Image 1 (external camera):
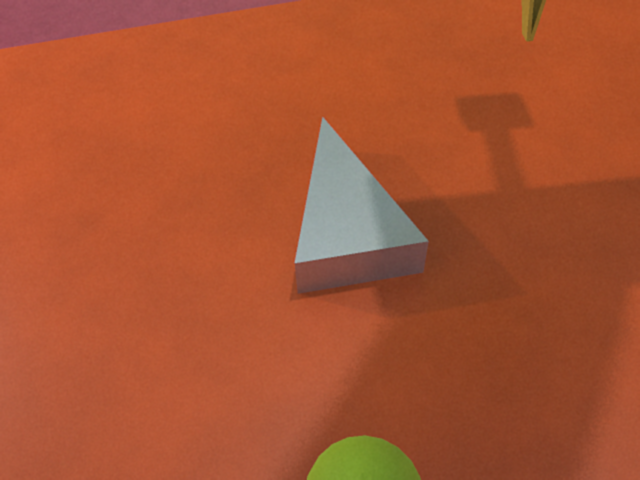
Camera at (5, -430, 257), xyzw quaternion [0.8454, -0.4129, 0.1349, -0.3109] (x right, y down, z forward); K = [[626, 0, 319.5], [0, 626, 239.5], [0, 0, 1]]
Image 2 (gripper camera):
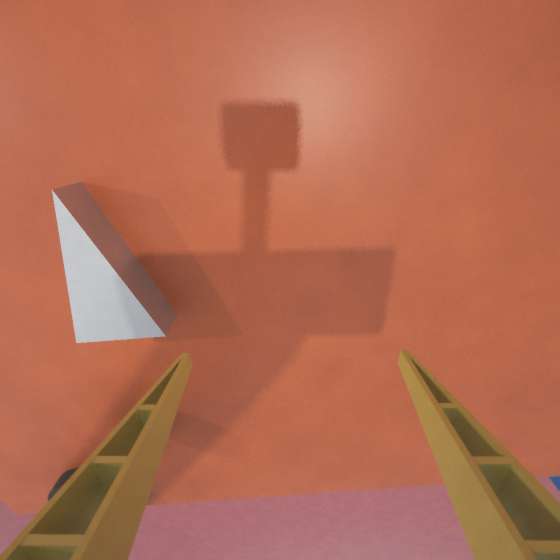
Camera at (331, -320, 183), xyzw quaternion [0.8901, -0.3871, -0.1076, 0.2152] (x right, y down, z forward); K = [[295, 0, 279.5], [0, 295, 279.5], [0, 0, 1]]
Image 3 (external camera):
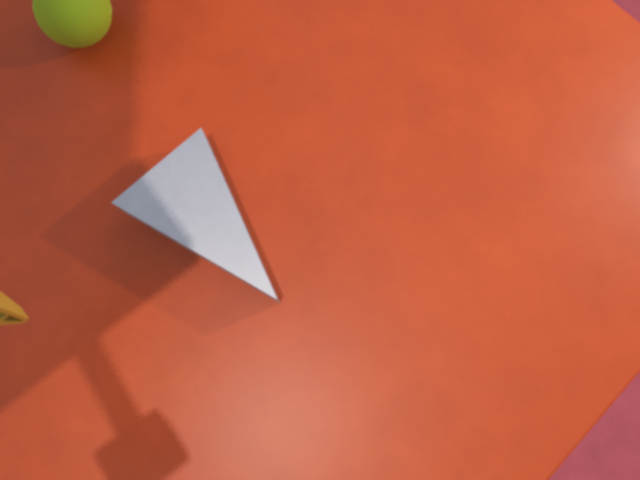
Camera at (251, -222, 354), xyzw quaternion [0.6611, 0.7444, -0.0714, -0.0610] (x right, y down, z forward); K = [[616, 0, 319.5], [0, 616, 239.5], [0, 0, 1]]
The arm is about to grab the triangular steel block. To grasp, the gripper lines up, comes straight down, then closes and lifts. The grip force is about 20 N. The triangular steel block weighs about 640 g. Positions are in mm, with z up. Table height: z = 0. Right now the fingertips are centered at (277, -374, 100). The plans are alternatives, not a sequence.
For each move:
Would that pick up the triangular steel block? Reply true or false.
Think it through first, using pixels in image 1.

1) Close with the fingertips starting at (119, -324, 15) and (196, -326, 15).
Open fingertips: (309, 317) and (406, 218)
Their height above the table: 15 mm
Way in: clear.
The fingers overlap it by 10 mm from their tips.
They meet a corner or a slope.
That's too steep for friction to hold.
Answer: false

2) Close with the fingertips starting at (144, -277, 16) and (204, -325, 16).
Open fingertips: (268, 234) and (414, 206)
Their height above the table: 16 mm
Way in: clear.
The fingers overlap it by 9 mm from their tips.
Width at the pads: 48 mm
Once gripped, the pads press on it about 20° from head-on.
Weight: about 640 g
Center of mass: (347, 217), 4 mm horizontally from the middle of where it's gripped
The pads can hold that.
Answer: true
